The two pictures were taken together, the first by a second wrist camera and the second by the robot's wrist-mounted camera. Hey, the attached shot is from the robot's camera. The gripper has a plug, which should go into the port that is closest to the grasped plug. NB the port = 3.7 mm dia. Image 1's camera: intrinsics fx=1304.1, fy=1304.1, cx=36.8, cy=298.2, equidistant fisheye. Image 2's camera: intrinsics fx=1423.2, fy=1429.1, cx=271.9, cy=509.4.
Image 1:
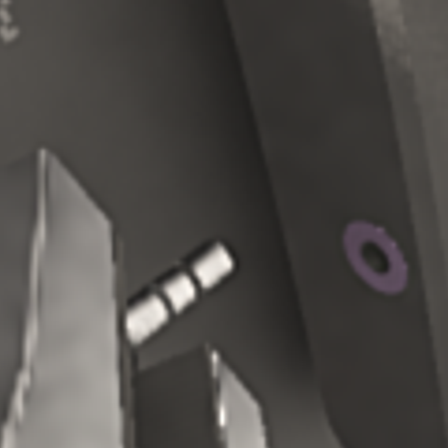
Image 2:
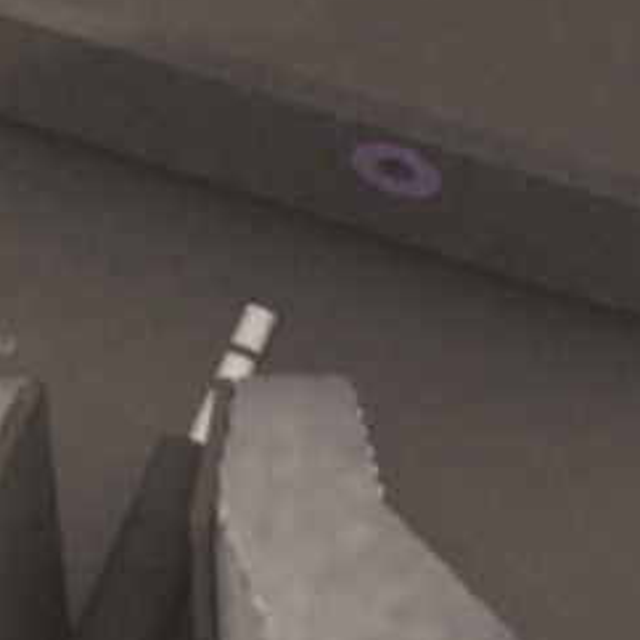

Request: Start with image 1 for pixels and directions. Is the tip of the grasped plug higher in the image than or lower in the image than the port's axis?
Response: Higher

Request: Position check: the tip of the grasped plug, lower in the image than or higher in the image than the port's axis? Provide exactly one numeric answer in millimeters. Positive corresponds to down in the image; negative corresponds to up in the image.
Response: -9

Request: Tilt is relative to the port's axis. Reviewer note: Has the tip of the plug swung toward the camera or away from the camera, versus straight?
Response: The tip has swung 4° away from the camera.

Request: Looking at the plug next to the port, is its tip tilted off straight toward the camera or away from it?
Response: Its tip is tilted off away from the camera.

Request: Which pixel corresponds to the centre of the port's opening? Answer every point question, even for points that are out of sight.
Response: (375,257)

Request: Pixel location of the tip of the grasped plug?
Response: (220,254)

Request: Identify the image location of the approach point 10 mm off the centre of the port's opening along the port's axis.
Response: (303,314)

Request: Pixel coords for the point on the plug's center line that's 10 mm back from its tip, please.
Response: (141,315)

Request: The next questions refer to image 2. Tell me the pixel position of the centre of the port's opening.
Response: (396,169)

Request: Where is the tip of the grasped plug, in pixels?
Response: (262,311)

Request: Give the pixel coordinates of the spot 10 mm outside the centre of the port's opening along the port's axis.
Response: (356,275)

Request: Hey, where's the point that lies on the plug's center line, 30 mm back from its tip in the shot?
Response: (123,635)

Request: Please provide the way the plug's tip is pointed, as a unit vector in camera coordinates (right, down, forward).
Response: [0.36, -0.89, 0.29]

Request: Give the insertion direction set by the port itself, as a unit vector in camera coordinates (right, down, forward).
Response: [0.34, -0.91, 0.23]

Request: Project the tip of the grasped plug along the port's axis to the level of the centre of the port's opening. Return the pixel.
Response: (315,173)

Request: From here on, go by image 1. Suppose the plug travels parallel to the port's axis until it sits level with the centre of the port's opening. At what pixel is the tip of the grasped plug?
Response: (323,180)
